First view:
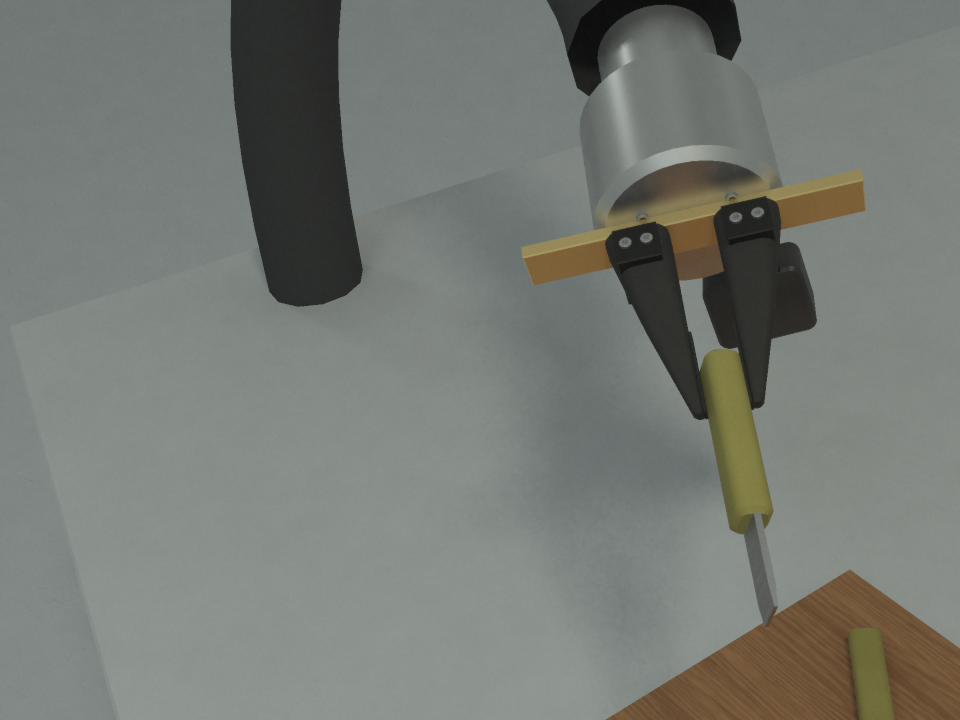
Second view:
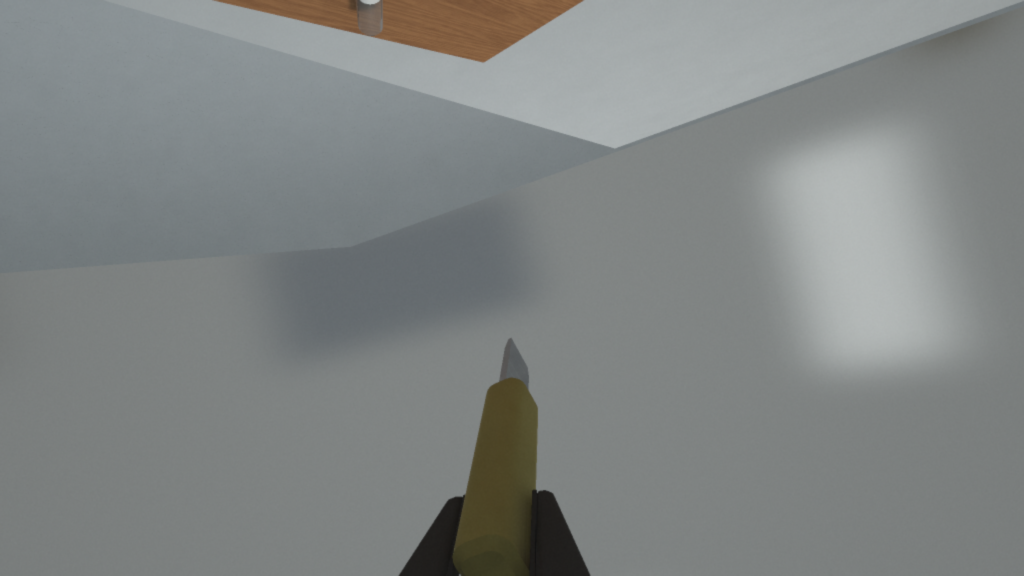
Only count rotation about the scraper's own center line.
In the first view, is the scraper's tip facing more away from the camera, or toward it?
Toward
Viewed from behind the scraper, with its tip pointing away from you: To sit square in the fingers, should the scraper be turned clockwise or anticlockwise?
Clockwise
